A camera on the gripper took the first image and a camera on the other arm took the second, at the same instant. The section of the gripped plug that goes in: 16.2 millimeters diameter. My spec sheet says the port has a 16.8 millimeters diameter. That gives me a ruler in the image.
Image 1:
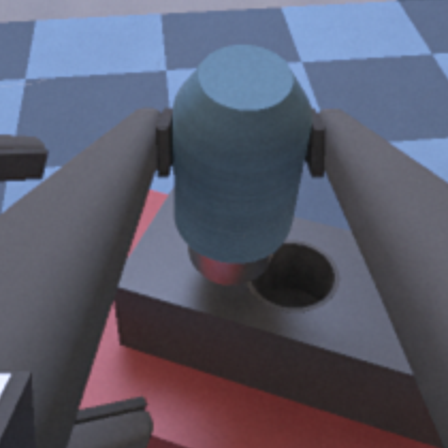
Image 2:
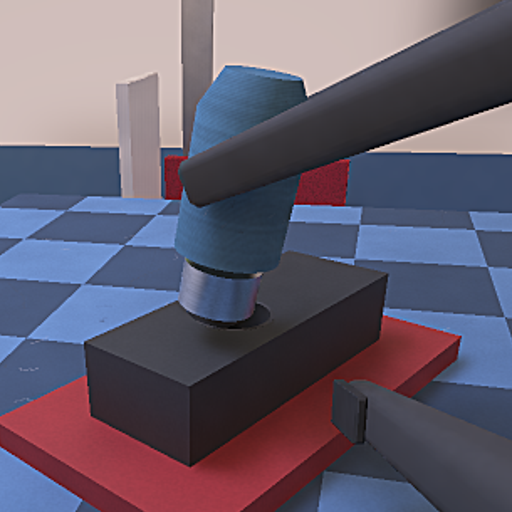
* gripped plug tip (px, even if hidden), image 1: (229, 255)
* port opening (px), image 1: (292, 274)
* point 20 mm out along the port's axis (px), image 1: (298, 199)
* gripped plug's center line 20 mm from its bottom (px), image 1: (235, 191)
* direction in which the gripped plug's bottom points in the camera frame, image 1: [-0.05, 0.69, 0.72]
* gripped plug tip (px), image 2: (213, 314)
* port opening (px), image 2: (233, 313)
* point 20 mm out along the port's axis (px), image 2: (235, 228)
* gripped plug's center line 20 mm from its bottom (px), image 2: (232, 223)
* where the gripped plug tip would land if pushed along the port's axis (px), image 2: (213, 335)
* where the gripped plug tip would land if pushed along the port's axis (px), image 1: (229, 271)

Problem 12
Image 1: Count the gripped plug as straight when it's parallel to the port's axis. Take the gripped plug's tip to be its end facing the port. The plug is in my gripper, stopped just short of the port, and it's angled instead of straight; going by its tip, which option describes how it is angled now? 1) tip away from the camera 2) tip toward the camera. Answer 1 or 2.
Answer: 1

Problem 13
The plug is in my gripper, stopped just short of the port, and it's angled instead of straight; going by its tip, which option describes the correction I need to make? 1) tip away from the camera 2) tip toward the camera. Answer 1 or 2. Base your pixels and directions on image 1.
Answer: 2

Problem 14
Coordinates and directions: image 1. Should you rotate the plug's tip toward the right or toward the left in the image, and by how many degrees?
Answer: Toward the right, 3.3°

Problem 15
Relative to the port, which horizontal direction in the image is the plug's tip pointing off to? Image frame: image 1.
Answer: Left

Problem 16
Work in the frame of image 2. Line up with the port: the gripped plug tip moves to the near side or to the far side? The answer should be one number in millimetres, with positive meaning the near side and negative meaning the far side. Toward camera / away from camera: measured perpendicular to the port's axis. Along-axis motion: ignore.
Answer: -11.6

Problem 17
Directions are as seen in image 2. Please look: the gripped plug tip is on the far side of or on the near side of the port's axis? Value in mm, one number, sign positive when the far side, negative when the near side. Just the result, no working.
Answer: -11.6
